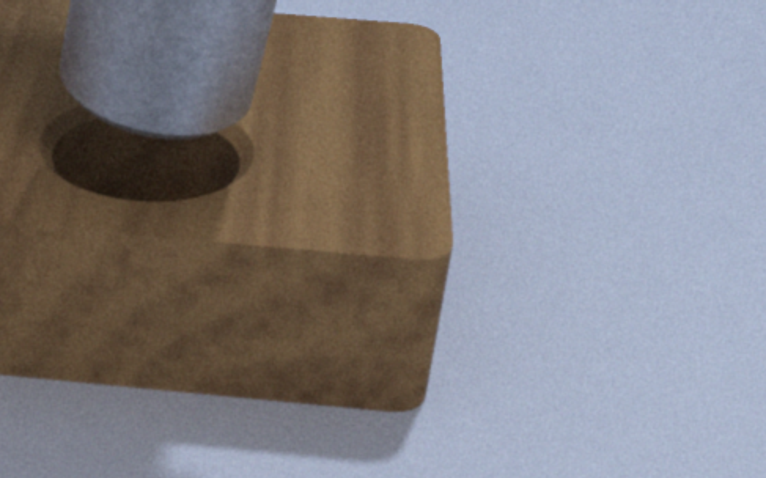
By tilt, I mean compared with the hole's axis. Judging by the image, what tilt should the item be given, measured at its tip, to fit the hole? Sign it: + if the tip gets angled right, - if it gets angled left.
7°
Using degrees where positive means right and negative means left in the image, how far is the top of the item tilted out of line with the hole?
7°
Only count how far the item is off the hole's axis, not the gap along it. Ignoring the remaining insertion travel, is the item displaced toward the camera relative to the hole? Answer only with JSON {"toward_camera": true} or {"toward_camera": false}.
{"toward_camera": true}
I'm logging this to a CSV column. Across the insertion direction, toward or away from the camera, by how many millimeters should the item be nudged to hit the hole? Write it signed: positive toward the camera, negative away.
-5
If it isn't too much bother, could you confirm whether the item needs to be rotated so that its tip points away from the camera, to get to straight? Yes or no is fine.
No
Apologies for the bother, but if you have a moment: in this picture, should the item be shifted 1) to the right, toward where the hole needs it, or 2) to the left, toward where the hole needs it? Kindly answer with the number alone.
2
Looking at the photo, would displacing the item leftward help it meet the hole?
Yes
